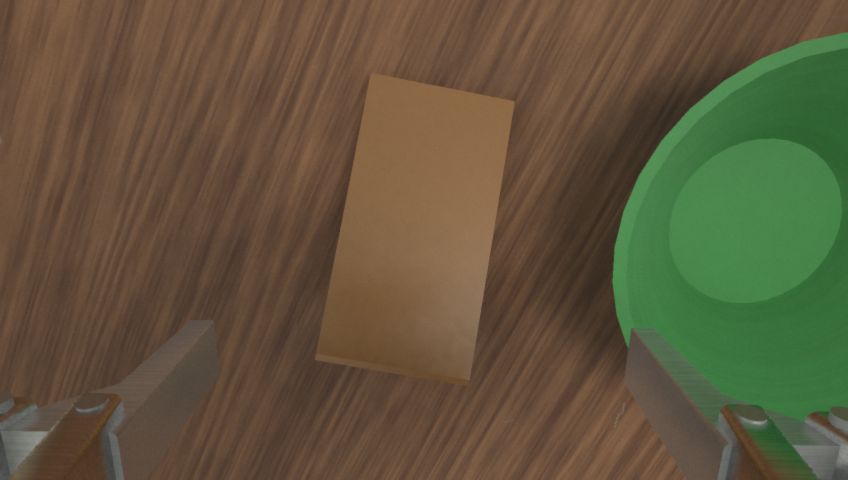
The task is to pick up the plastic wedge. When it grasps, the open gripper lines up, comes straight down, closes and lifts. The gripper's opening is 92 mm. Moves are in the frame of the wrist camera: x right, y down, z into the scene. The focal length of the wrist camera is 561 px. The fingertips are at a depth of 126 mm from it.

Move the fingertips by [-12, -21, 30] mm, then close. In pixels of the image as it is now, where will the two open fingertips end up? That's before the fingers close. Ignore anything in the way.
[214, 251] and [546, 257]

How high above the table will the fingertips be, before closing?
28 mm

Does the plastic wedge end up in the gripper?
No.

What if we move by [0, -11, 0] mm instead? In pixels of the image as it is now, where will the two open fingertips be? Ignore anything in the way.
[216, 301] and [627, 308]

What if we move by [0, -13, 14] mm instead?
[237, 285] and [607, 291]

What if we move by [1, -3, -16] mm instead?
[189, 347] and [662, 356]

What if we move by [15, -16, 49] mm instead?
[324, 268] and [619, 273]

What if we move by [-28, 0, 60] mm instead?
[199, 312] and [477, 317]

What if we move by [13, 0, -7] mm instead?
[265, 354] and [700, 362]
